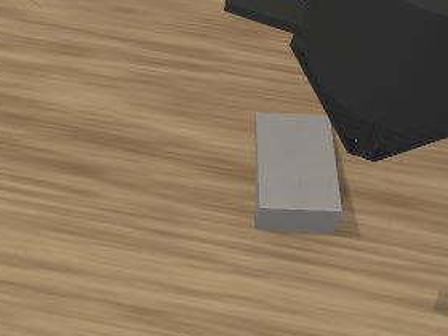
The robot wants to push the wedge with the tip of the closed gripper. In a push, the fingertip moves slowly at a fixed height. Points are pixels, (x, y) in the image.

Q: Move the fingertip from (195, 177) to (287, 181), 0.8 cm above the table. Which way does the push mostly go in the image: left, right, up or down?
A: right

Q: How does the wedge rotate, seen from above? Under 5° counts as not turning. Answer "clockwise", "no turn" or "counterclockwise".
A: no turn
